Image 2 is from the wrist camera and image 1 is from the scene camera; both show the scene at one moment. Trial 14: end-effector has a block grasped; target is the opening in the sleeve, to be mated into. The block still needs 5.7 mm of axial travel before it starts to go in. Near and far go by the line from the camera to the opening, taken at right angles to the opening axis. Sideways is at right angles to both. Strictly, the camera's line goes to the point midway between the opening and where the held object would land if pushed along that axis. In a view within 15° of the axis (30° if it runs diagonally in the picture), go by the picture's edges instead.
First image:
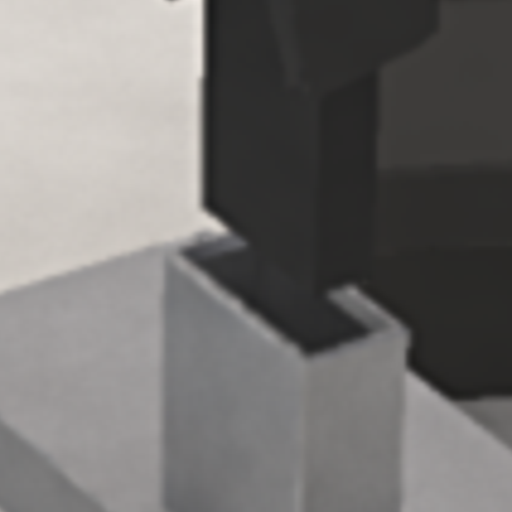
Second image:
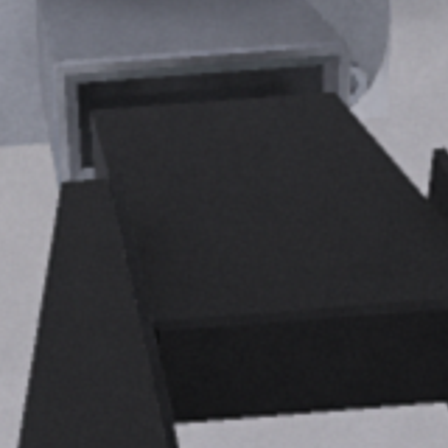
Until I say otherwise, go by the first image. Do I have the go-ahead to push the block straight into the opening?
Yes. It's lined up and straight, so slide it straight in.
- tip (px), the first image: [285, 246]
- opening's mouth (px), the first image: [284, 288]
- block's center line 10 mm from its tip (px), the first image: [287, 169]
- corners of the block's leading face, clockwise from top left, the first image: [205, 211], [255, 196], [366, 281], [315, 297]
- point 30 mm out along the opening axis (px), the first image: [288, 58]
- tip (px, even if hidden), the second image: [212, 138]
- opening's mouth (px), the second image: [203, 121]
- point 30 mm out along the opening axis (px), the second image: [258, 229]
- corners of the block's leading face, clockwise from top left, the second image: [95, 113], [328, 96], [327, 163], [98, 180]
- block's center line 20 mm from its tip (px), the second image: [249, 209]
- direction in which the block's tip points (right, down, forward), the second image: [-0.06, -0.41, 0.91]
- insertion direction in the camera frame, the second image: [-0.06, -0.42, 0.90]
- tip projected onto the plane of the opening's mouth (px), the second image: [204, 121]
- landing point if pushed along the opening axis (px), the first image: [284, 289]
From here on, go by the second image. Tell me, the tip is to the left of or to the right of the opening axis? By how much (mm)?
0 mm
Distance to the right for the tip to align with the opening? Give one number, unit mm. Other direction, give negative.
0
